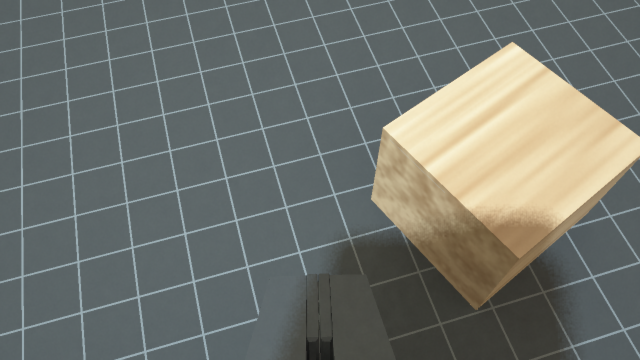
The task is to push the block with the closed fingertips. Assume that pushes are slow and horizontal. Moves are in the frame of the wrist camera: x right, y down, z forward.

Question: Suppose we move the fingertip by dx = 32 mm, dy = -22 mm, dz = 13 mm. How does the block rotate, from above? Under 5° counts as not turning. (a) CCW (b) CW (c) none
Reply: c

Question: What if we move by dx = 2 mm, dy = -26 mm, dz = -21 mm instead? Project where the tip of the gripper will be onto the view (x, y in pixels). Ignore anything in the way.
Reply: (331, 179)

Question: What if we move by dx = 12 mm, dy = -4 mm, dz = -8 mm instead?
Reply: (386, 298)
